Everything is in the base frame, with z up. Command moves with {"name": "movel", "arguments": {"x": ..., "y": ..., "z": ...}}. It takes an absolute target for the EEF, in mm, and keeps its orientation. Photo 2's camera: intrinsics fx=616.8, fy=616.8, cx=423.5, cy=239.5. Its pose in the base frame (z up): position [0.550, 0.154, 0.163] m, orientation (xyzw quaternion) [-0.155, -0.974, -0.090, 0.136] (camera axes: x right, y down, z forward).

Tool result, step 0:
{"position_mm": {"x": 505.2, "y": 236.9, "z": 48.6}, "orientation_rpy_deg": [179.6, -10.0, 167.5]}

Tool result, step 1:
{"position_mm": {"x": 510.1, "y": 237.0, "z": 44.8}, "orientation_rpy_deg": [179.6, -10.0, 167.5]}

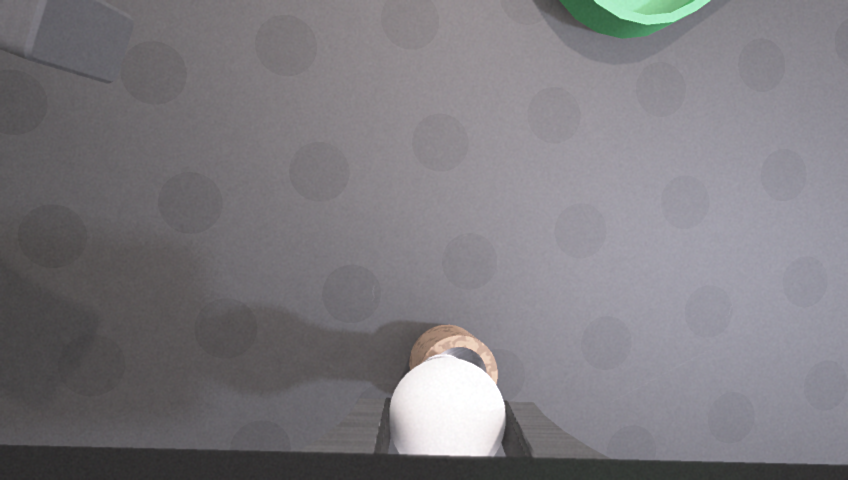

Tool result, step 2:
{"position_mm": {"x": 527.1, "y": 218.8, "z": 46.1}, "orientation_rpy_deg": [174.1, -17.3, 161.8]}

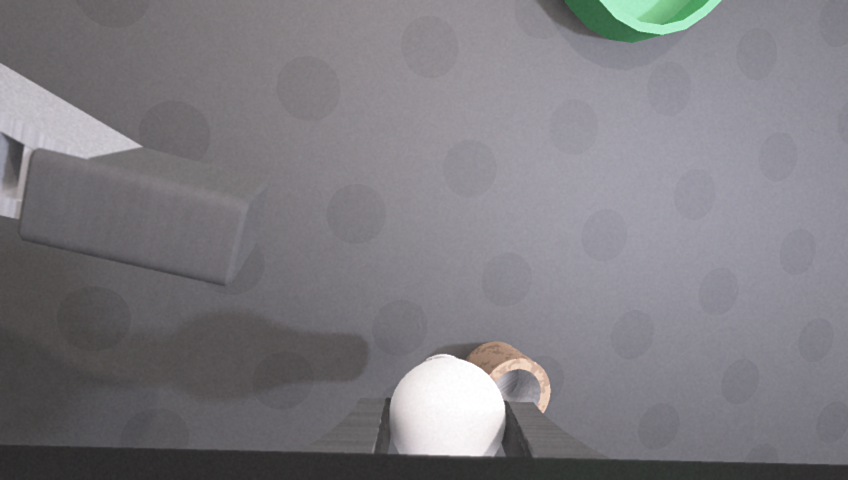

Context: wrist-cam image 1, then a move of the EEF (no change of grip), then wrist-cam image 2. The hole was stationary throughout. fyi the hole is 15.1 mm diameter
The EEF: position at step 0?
{"x": 505.2, "y": 236.9, "z": 48.6}
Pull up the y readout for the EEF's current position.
218.8
